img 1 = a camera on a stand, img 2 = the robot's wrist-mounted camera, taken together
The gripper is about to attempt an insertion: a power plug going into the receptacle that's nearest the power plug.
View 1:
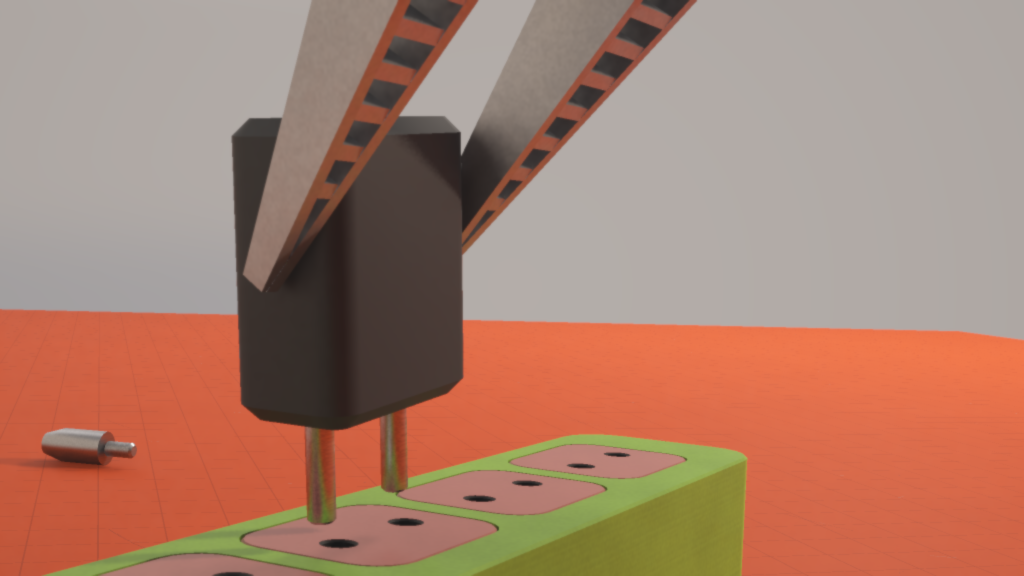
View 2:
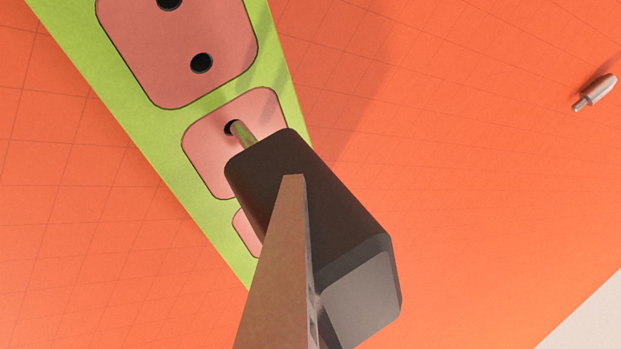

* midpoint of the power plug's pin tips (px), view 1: x=359, y=505
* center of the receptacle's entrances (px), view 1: x=373, y=532
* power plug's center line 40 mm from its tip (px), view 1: x=353, y=248
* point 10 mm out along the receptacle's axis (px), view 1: x=376, y=469
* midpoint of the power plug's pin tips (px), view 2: x=247, y=149
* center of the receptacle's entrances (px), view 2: x=243, y=147
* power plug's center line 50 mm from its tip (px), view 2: x=339, y=273
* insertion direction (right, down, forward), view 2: [-0.51, -0.65, 0.56]
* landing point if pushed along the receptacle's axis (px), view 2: x=239, y=139
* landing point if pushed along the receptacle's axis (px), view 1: x=358, y=536
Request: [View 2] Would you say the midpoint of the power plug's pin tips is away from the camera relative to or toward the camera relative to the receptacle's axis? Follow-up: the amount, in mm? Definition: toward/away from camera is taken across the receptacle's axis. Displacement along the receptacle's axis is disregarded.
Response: toward, 3.9 mm
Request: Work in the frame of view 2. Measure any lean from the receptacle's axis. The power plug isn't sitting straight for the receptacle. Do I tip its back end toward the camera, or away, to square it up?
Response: Away
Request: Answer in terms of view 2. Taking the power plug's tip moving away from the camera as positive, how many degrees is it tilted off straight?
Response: 6.1°
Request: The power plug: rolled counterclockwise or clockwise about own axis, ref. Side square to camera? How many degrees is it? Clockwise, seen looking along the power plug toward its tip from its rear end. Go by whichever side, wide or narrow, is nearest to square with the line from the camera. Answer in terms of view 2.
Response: clockwise, 9.1 degrees
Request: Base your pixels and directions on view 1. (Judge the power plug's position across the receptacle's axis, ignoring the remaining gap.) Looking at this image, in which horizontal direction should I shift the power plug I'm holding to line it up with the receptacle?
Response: To the right.
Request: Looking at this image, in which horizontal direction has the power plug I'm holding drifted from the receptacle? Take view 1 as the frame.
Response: To the left.
